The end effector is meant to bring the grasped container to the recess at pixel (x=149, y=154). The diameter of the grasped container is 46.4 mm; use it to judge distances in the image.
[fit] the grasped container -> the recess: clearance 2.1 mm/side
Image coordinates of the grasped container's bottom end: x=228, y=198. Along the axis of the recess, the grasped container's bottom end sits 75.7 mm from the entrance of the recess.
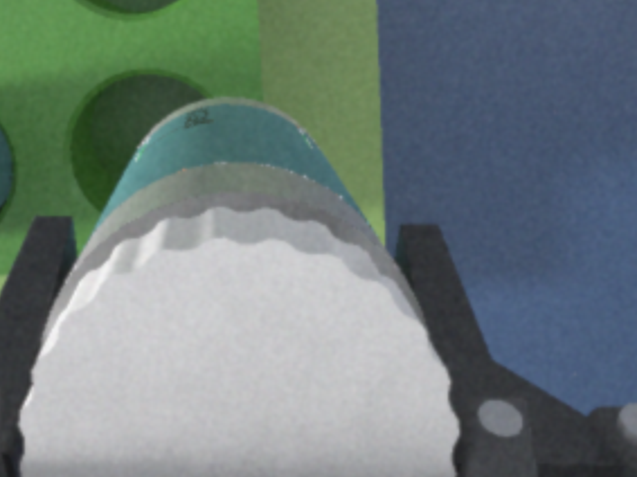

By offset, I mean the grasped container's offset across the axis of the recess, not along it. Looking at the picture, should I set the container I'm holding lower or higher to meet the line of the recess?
lower

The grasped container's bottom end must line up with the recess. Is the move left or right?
left

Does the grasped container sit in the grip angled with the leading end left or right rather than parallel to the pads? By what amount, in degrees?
left, 1°
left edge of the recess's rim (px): x=69, y=155
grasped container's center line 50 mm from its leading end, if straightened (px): x=231, y=269
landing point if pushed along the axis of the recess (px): x=226, y=141
